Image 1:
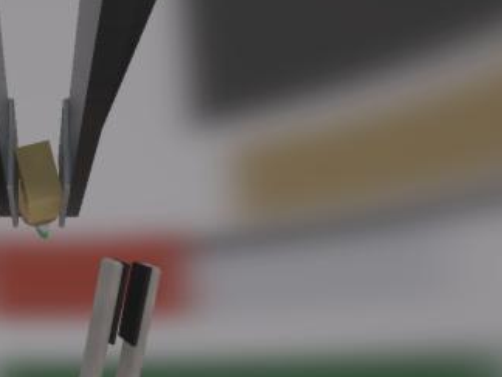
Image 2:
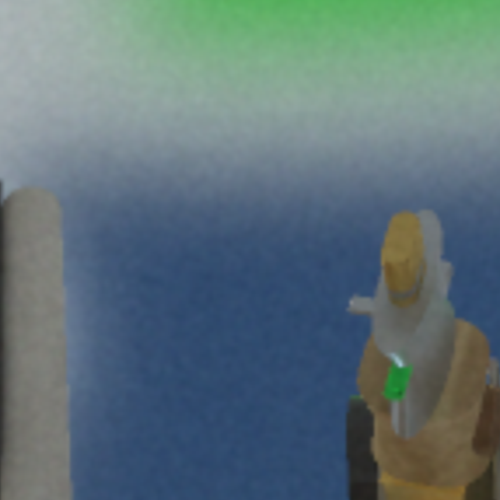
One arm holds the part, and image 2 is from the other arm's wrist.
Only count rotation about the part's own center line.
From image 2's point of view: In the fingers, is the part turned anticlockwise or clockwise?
Clockwise

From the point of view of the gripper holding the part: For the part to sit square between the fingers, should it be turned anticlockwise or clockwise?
Clockwise

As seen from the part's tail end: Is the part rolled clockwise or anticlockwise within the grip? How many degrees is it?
Anticlockwise, 14°

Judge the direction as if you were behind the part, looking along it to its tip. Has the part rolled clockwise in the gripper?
No
